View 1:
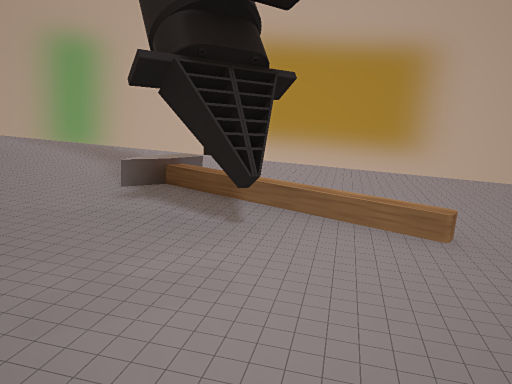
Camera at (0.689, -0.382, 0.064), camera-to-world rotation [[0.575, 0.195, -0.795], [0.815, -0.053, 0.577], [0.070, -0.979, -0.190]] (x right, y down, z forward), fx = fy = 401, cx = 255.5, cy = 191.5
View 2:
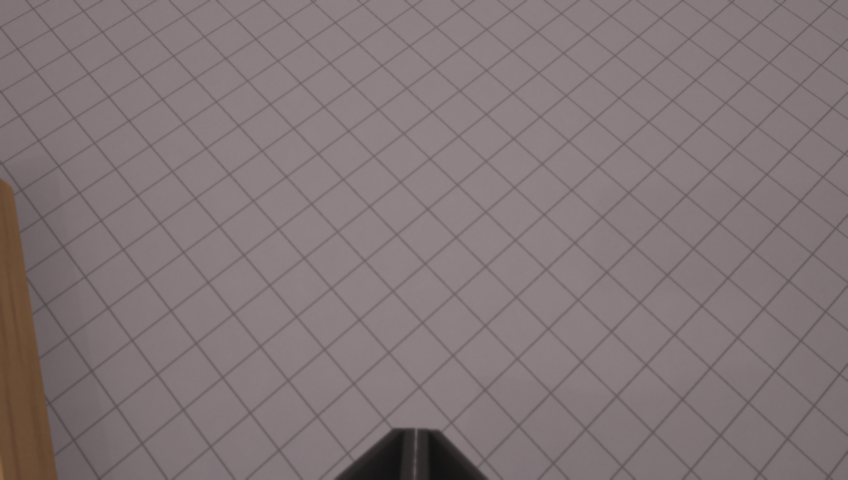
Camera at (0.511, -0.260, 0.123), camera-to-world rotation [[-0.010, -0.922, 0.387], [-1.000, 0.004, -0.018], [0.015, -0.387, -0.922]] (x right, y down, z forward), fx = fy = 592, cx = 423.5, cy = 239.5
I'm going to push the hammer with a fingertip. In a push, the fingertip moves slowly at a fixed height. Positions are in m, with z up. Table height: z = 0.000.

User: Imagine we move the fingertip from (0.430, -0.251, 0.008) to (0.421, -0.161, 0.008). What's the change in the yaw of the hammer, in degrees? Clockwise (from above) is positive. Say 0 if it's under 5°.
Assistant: -48
